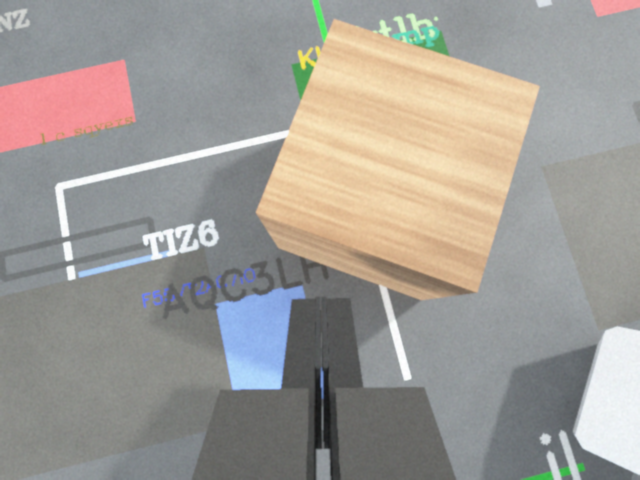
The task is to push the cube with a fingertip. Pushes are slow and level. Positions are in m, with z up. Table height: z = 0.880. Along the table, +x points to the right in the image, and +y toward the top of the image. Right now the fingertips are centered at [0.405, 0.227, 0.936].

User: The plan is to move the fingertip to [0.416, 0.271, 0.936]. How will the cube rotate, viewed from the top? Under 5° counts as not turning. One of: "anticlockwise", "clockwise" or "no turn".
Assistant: clockwise

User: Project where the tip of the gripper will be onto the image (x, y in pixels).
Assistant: [356, 183]

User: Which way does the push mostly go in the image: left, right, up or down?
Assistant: up

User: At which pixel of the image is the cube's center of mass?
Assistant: [384, 182]

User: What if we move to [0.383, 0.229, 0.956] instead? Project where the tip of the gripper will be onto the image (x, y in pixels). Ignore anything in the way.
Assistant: [229, 326]

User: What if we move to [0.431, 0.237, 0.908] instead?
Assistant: [392, 298]

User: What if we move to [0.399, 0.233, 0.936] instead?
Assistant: [299, 308]

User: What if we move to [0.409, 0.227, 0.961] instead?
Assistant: [335, 336]

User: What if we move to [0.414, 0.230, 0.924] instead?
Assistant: [349, 318]

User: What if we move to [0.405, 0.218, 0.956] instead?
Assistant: [321, 373]

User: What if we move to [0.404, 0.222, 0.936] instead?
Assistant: [315, 348]
